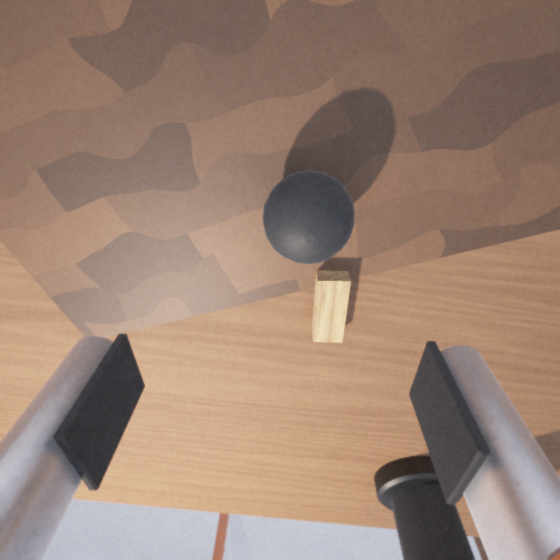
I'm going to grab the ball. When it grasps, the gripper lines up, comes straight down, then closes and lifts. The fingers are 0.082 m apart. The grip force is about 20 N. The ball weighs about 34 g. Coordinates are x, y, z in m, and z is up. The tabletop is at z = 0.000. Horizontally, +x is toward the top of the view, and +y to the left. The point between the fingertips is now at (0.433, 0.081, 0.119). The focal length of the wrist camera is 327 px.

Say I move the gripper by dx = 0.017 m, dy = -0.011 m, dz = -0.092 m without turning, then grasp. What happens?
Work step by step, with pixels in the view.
Open fingertips: (223, 197) and (388, 199)
Their height above the table: 0.027 m
Way in: clear.
The fingers overlap it by 0.020 m from their tips.
Width at the pads: 0.046 m
Once gripped, the pads press on it about 15° from head-on.
Weight: about 34 g
Center of mass: (308, 218), 0.012 m horizontally from the middle of where it's gripped
The pads can hold that.
Answer: It's held firmly, and lifts cleanly.
